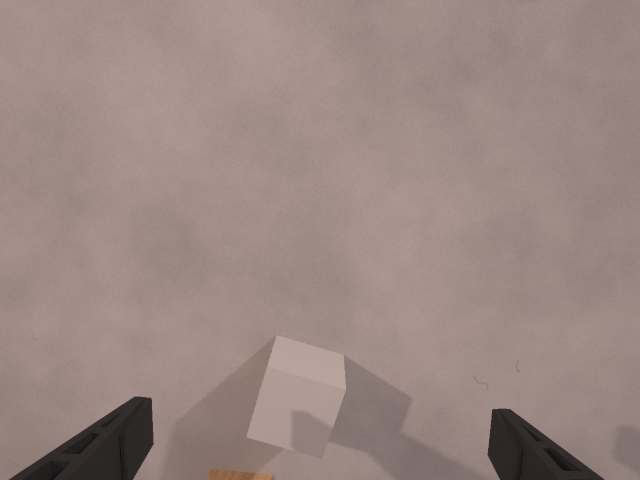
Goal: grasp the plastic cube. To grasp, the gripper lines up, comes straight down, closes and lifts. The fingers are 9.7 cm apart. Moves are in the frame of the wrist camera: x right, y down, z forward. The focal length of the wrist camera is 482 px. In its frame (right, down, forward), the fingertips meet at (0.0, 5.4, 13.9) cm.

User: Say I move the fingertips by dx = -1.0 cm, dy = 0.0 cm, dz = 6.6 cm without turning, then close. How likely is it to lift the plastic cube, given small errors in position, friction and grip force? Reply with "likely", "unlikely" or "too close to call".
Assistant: likely
